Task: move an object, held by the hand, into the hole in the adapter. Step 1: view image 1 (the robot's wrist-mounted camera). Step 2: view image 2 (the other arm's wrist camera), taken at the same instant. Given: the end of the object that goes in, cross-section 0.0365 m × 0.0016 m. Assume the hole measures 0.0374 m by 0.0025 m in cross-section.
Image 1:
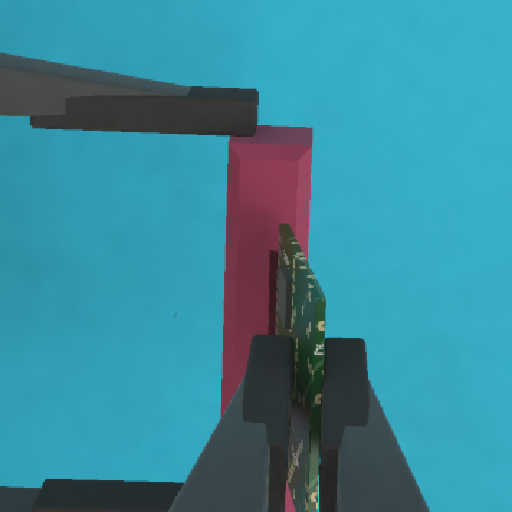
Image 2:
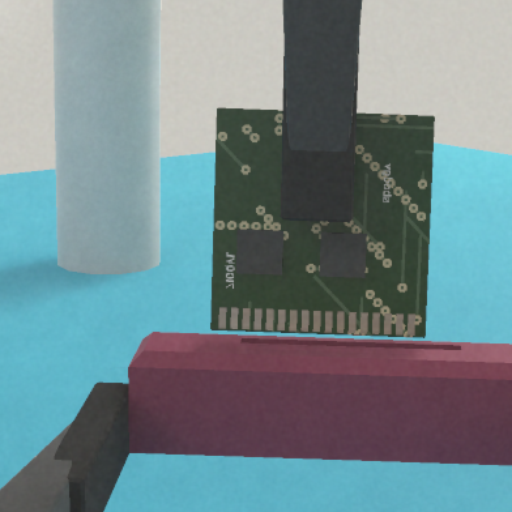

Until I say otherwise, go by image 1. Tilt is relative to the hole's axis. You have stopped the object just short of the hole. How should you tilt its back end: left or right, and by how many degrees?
Left, 9.8°
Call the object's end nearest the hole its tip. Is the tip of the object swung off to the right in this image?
No.
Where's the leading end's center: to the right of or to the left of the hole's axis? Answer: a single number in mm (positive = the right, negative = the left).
0.5
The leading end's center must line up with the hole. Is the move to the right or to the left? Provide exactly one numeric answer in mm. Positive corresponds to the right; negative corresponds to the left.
-0.5
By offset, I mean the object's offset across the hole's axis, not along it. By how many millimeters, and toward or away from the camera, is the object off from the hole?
5.7 mm toward the camera.
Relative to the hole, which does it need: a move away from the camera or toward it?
away
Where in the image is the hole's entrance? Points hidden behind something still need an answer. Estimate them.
[273, 356]
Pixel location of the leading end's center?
[279, 327]
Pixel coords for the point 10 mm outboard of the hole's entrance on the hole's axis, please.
[271, 379]
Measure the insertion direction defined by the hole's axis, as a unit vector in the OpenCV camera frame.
[-0.02, -0.20, 0.98]
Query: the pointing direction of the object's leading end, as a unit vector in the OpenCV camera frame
[-0.19, -0.21, 0.96]
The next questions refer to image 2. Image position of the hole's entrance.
[351, 344]
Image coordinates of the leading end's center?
[318, 333]
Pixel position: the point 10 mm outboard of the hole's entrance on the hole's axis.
[353, 287]
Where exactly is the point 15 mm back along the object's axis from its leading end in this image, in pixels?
[321, 245]
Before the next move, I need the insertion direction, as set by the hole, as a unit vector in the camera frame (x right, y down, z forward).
[-0.03, 0.97, 0.25]
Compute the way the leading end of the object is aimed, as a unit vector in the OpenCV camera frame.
[-0.04, 1.00, 0.08]
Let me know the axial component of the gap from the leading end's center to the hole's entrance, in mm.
1.4 mm
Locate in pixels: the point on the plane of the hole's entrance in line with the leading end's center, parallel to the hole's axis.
[317, 341]
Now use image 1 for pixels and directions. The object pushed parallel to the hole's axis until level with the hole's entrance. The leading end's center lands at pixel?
[280, 324]
